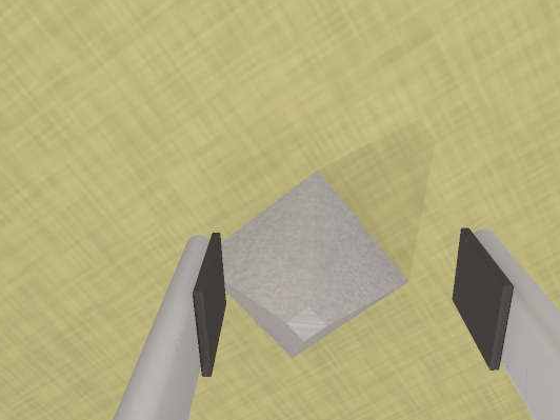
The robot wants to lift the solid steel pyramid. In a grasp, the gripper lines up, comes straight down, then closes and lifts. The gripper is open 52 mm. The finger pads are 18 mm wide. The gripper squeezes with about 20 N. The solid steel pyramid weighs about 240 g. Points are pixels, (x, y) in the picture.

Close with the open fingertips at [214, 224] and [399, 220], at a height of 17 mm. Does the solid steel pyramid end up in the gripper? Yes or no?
No
